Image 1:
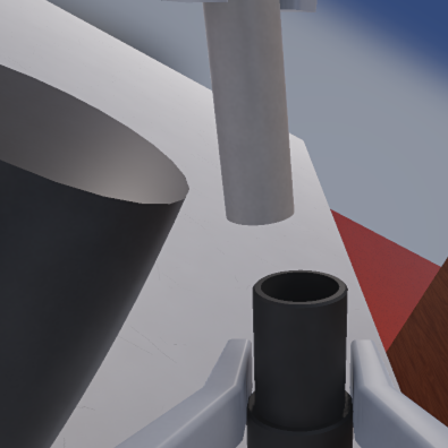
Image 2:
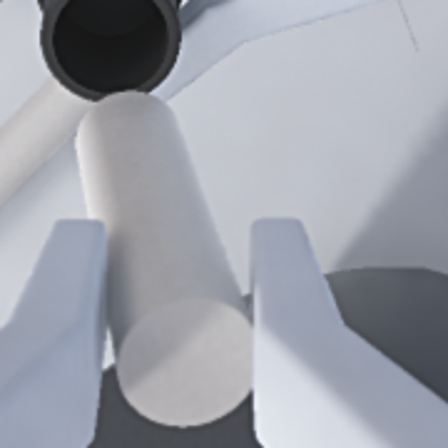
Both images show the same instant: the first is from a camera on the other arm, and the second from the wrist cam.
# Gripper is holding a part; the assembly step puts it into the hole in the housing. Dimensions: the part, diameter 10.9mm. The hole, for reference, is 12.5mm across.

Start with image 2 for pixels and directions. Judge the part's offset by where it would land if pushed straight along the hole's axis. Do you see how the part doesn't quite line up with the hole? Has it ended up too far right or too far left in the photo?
It's ended up too far right.
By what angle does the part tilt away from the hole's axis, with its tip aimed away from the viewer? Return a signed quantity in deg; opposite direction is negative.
0
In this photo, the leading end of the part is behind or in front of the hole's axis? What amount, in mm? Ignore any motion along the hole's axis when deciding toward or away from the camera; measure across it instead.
7 mm behind
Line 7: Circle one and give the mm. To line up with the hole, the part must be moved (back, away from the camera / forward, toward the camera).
Forward, toward the camera, 7 mm
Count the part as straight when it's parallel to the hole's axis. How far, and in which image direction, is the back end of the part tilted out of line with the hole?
5° to the right
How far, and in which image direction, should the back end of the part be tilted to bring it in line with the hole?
5° to the left
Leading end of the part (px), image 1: (260, 213)
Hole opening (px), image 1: (300, 286)
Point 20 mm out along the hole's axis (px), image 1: (300, 162)
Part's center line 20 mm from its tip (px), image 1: (248, 86)
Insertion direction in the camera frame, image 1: [-0.01, 0.95, 0.32]
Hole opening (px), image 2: (110, 39)
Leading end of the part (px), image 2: (129, 140)
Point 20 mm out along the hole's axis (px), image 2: (112, 106)
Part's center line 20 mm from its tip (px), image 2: (152, 225)
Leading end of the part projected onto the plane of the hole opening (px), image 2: (127, 103)
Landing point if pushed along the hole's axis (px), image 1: (261, 276)
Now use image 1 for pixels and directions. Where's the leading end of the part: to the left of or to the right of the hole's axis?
Left
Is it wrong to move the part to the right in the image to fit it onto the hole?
No
